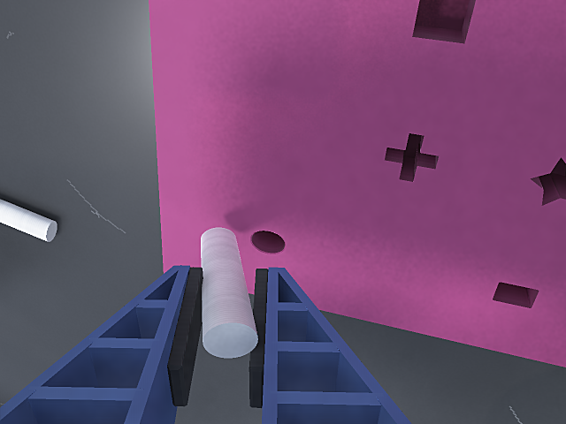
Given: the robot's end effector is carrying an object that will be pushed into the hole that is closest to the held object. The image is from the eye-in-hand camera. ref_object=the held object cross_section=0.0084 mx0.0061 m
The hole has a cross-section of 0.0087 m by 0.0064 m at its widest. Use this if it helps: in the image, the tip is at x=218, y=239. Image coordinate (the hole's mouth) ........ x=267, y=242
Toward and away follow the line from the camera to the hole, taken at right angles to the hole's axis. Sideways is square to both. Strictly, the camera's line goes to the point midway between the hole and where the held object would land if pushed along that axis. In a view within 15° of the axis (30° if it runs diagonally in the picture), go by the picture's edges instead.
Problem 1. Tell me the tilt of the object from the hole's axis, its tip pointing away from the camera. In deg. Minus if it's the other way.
23
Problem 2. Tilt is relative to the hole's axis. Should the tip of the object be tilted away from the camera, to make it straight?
No
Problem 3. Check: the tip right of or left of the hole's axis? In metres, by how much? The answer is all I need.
left, 0.0107 m
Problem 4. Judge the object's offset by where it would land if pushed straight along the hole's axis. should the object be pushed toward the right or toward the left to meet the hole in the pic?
toward the right
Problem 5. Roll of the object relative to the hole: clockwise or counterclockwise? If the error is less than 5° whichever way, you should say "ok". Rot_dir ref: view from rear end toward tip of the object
ok
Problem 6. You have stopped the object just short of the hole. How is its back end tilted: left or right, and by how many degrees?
Right, 14°
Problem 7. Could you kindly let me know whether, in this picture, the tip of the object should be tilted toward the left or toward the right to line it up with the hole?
The tip should be tilted toward the right.
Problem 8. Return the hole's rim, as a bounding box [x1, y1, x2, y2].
[251, 231, 284, 253]
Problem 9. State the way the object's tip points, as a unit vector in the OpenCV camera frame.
[-0.15, -0.28, 0.95]
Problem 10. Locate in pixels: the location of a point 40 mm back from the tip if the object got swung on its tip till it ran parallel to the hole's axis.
x=135, y=362
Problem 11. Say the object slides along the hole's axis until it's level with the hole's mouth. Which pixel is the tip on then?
x=227, y=225
